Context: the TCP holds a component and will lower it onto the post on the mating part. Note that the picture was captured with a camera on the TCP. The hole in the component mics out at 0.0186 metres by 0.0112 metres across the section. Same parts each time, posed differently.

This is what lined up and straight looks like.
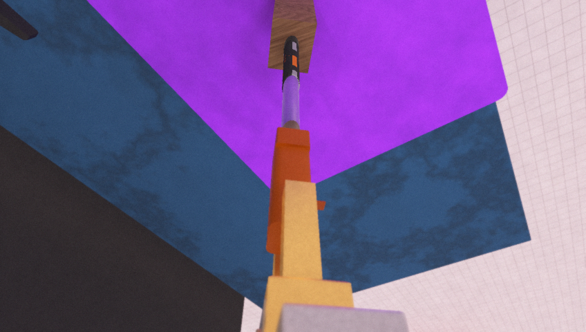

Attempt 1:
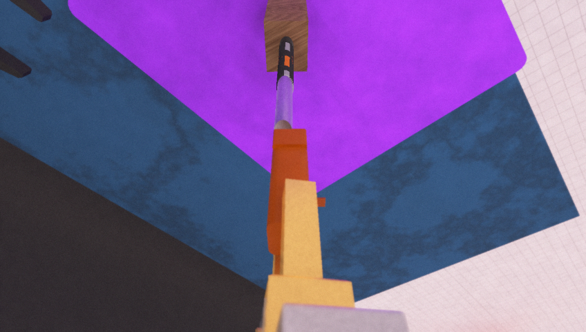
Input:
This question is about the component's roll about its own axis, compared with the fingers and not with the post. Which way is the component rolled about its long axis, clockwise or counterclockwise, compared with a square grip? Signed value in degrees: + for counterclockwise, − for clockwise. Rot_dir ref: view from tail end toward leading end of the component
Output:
9

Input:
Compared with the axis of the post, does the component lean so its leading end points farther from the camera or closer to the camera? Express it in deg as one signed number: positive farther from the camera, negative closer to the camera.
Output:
0

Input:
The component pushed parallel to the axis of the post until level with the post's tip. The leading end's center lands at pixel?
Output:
[290, 133]

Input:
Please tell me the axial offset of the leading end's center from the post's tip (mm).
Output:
13.3 mm

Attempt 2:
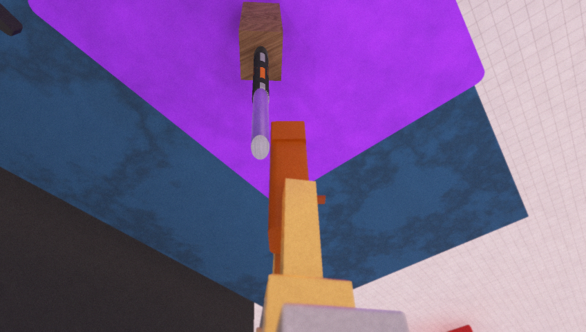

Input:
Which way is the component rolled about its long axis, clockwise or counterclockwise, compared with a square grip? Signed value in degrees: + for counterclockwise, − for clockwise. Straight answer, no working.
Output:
8

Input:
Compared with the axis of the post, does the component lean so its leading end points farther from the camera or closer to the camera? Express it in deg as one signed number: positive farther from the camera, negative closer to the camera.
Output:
-6

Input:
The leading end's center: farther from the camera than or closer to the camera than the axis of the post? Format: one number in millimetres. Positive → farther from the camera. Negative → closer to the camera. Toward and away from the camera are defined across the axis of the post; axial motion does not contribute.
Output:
-14.8

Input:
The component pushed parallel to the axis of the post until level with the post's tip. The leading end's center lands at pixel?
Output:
[286, 126]

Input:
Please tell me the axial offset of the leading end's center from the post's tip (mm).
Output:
12.1 mm

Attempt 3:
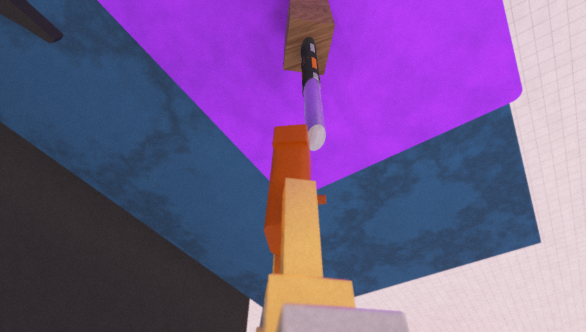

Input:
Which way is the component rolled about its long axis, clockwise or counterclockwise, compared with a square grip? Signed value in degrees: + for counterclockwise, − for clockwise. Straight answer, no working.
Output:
15

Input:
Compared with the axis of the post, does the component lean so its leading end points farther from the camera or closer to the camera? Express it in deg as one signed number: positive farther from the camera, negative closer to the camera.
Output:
-3

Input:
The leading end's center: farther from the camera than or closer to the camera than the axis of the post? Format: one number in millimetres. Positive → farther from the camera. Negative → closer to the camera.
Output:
-2.3

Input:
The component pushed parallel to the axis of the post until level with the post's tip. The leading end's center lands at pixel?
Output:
[293, 135]

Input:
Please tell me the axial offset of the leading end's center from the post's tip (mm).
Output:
7.0 mm

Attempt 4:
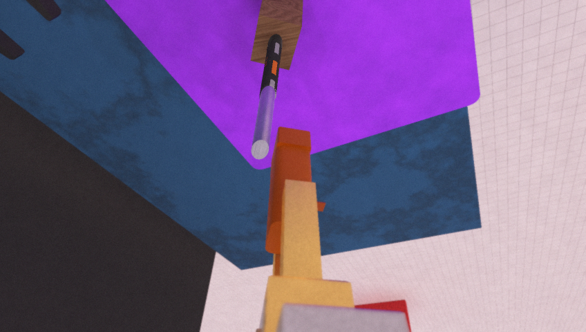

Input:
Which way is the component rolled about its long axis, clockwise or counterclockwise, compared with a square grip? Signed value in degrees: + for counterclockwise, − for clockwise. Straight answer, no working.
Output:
-3

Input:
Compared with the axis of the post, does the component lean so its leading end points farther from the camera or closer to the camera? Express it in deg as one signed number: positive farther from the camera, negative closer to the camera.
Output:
8

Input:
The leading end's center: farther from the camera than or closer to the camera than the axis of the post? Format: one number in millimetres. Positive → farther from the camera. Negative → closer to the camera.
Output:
-24.3

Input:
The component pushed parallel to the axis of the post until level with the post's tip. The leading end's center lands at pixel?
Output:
[291, 124]

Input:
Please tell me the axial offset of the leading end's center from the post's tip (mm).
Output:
18.1 mm

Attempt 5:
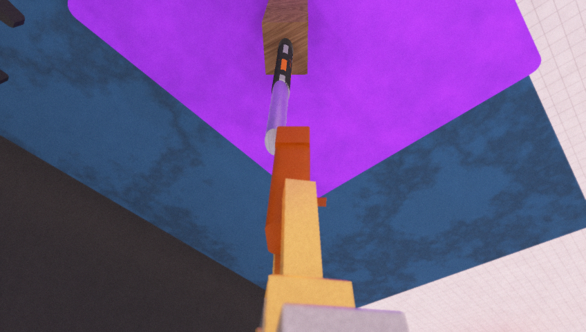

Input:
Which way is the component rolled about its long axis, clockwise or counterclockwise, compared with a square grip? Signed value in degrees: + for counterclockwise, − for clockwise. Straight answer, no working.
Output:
10

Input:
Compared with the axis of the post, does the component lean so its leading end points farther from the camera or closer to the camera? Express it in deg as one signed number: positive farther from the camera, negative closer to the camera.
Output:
-2

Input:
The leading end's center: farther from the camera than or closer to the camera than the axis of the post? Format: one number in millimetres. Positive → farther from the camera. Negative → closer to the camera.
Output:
-0.9

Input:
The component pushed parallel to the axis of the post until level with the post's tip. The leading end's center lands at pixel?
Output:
[294, 142]

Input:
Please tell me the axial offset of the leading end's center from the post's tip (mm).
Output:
1.5 mm

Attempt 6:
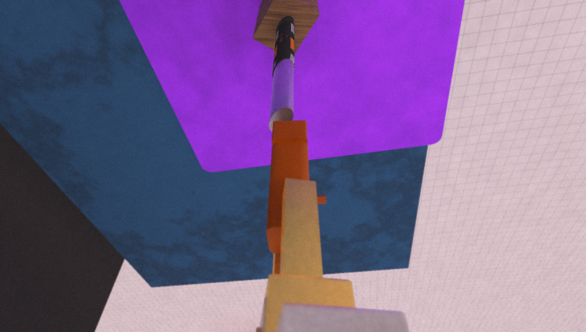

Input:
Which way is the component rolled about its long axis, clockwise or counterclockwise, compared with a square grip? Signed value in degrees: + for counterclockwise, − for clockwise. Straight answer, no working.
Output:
10

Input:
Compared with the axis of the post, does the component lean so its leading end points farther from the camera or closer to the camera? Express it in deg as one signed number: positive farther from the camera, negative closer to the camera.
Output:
-4

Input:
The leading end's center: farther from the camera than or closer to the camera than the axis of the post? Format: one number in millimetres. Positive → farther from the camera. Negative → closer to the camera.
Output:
6.5

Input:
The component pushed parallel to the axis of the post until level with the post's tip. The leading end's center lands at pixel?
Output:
[290, 130]

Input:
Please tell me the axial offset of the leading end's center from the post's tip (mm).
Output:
6.9 mm

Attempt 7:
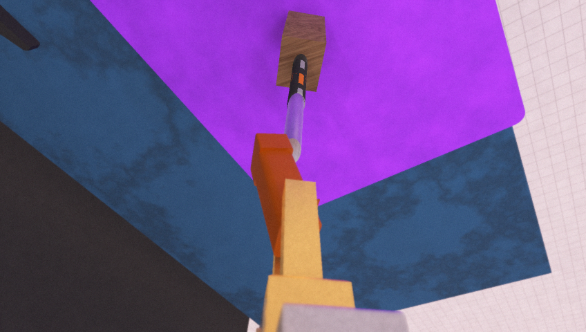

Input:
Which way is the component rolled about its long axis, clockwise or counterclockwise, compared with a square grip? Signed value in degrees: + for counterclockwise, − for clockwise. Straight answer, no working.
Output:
-4

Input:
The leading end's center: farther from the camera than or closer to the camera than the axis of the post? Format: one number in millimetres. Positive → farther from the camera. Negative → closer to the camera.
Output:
0.0

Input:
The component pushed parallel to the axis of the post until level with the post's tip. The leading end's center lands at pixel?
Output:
[269, 148]

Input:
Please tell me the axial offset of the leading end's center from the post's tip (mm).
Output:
3.8 mm
